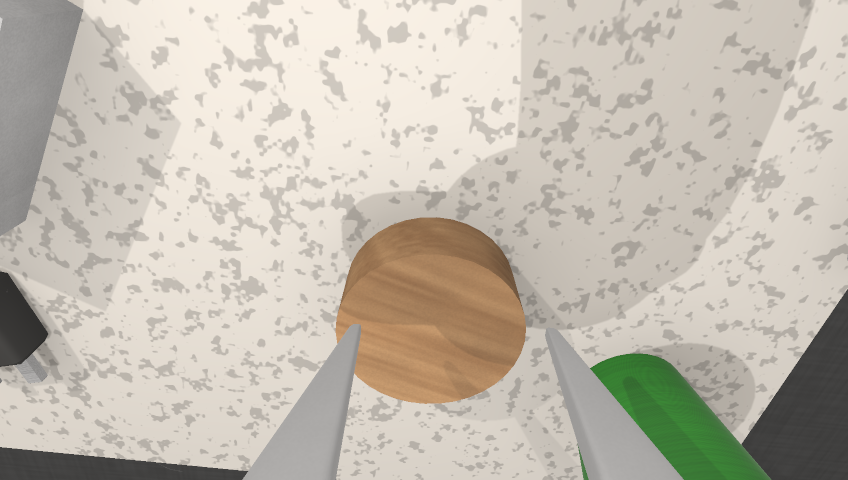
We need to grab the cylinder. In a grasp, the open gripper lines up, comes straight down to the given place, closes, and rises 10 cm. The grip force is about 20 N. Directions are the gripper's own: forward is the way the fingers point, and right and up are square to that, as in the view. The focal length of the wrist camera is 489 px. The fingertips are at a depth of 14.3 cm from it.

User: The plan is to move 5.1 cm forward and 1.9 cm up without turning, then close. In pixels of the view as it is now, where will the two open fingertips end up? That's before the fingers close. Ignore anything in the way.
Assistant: [375, 197] and [522, 201]

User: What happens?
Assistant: The fingers miss it, and close on air.
